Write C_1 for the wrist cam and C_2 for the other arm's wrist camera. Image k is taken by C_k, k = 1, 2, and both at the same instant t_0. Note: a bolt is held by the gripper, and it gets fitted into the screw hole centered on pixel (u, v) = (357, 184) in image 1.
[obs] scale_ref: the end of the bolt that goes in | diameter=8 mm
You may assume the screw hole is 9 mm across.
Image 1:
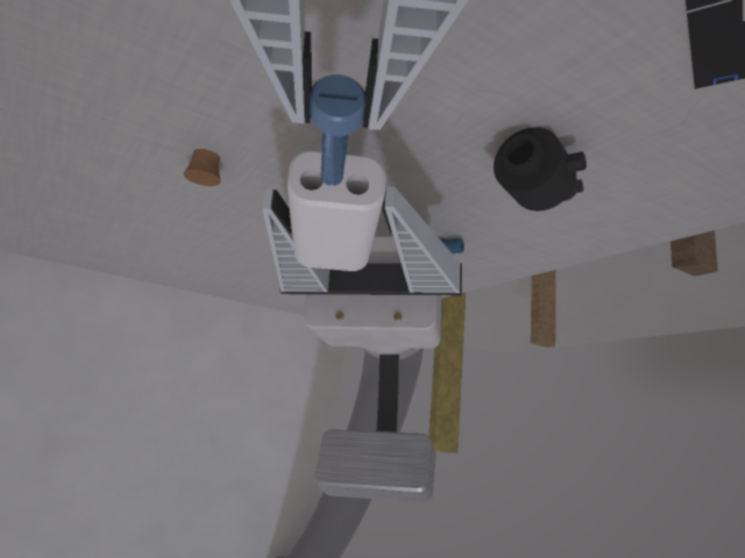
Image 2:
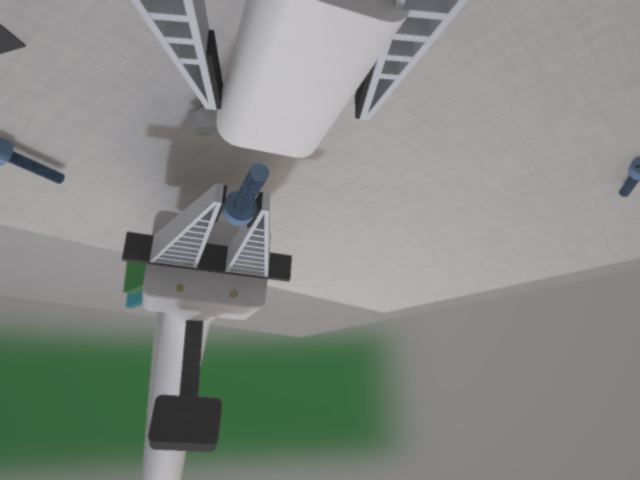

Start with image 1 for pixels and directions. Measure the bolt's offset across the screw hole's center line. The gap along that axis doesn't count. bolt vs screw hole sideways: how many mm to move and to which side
9.5 mm, right
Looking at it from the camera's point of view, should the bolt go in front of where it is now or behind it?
behind
